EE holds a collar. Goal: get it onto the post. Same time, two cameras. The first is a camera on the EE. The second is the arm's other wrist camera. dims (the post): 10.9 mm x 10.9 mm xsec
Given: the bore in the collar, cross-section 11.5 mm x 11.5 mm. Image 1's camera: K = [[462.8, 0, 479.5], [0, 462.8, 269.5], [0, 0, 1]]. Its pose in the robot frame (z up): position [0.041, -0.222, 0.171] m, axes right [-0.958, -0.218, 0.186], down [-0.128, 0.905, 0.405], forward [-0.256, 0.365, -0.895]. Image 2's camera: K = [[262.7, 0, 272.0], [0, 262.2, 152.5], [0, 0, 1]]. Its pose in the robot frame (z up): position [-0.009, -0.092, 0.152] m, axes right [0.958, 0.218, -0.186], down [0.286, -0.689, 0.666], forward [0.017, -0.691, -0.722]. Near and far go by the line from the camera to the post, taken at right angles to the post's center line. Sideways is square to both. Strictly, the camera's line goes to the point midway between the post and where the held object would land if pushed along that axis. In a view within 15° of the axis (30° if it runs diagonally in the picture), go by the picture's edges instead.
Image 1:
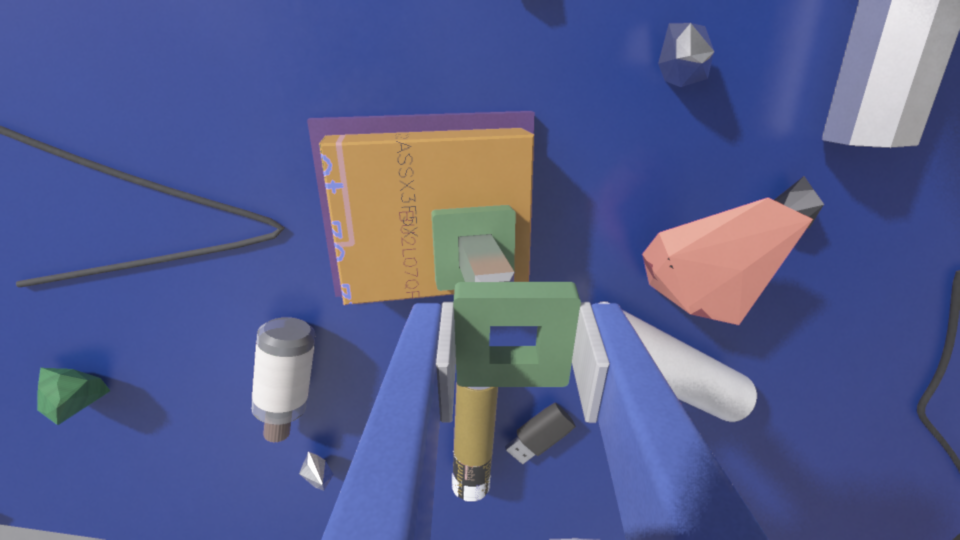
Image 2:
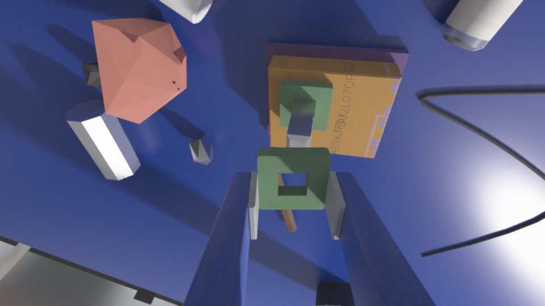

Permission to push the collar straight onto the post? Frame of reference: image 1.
Not yet. Swing the collar's rear end 13° to the right and 4° nearer to the camera, pivoting on its leading end. Then slide it straight on.
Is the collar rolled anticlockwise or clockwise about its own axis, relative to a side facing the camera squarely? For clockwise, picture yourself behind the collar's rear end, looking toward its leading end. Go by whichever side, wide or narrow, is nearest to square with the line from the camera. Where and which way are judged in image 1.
clockwise
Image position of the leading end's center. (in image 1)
(513,327)
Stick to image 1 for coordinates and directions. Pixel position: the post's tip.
(496,294)
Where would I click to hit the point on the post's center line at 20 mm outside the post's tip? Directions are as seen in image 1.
(514,332)
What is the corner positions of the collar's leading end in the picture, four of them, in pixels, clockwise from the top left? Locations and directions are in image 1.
(454,281), (576,281), (564,368), (457,368)
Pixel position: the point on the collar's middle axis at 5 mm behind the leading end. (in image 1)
(514,342)
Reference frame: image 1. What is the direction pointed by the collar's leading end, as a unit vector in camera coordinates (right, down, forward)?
[0.00, -0.55, 0.83]
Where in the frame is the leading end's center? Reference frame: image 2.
(291,175)
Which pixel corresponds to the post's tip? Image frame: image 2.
(297,146)
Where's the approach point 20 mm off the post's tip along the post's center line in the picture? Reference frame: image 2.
(291,179)
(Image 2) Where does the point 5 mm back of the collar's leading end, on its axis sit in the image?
(292,182)
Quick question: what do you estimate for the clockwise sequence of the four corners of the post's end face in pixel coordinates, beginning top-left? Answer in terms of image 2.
(289,139), (306,141), (305,153), (289,152)
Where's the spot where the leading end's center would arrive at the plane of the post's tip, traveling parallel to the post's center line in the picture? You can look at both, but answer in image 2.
(297,146)
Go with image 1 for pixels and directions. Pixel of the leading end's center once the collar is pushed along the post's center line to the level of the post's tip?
(496,294)
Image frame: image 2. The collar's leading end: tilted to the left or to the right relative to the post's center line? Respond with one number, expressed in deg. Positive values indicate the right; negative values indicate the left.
-10
